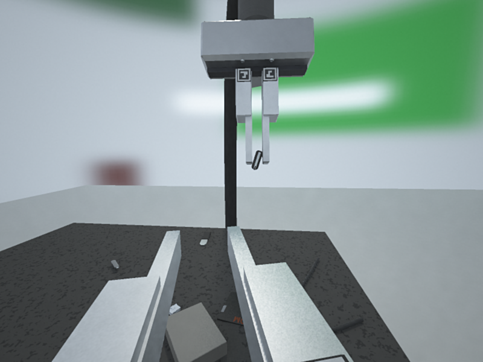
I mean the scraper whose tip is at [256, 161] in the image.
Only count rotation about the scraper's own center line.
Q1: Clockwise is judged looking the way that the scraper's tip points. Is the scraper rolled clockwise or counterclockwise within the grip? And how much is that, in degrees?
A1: Counterclockwise, 18.0°
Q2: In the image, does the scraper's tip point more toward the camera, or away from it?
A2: Toward
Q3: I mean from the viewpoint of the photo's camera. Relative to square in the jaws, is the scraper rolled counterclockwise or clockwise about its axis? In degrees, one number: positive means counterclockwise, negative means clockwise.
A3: -18.0
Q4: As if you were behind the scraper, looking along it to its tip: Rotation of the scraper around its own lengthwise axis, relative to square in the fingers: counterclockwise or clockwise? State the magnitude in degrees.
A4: Counterclockwise, 18.0°
